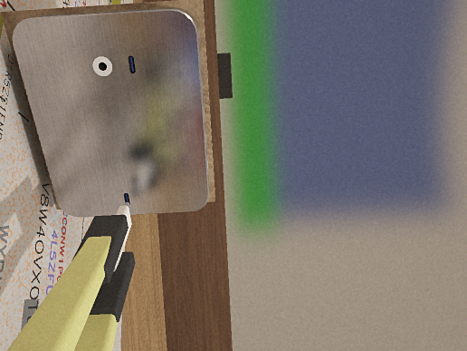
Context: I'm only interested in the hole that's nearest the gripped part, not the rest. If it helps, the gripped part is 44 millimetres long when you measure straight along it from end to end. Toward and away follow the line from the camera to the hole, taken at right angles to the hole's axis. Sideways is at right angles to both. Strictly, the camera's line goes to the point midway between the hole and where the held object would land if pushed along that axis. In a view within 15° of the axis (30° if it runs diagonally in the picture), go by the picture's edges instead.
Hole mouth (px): (126, 199)
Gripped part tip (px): (128, 208)
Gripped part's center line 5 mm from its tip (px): (126, 213)
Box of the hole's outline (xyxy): [123, 193, 130, 205]
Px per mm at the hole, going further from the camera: 1.5
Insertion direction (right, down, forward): [0.00, -0.43, 0.90]
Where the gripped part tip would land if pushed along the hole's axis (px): (131, 200)
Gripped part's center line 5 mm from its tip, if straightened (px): (126, 213)
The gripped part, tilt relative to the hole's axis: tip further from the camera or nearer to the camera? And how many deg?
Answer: Hard to tell from this view: somewhere between 20 deg nearer and 9 deg further. A closer look or another angle would help.
